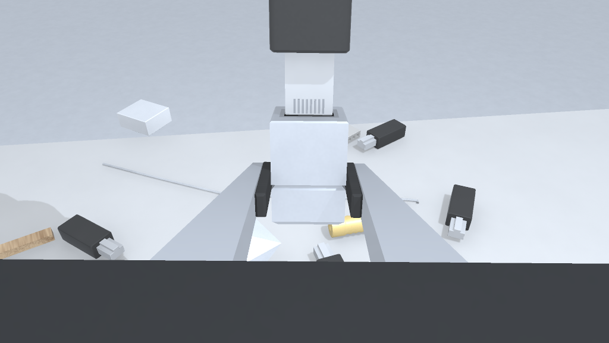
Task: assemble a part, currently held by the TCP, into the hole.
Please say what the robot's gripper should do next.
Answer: It's lined up and straight, so push it straight in.
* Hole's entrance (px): [309, 113]
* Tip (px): [308, 112]
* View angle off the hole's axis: 78°
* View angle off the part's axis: 78°
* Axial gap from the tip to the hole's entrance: 0.2 mm
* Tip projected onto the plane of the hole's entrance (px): [308, 113]
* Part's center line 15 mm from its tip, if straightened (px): [309, 50]
